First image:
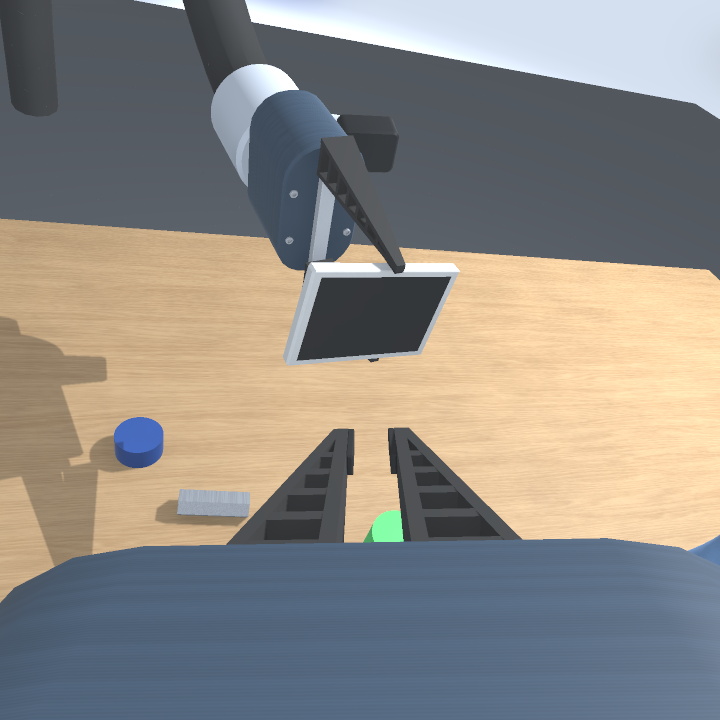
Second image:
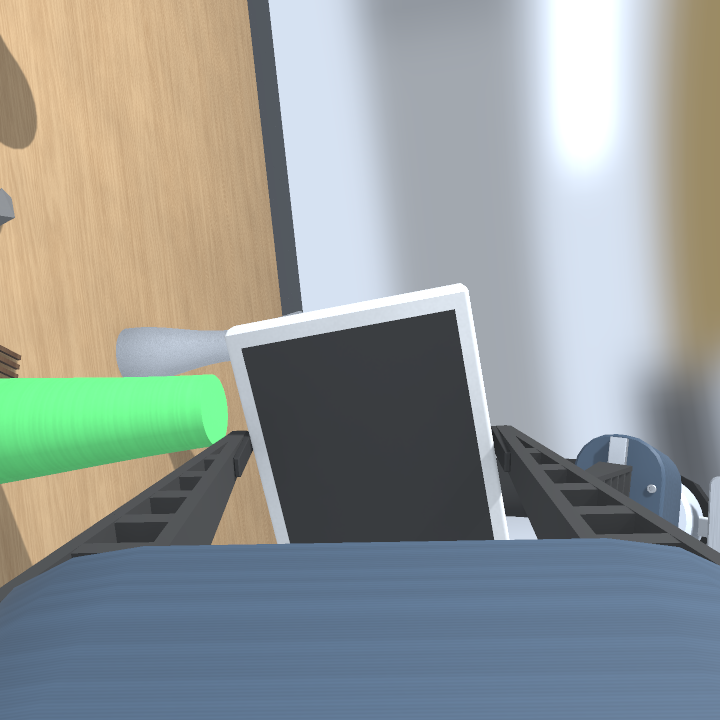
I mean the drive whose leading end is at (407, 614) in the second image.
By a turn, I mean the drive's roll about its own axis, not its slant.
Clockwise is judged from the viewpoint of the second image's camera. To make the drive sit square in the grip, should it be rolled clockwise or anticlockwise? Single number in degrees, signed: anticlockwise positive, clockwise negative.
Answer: 5.2
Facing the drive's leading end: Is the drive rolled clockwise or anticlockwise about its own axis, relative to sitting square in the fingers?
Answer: Anticlockwise
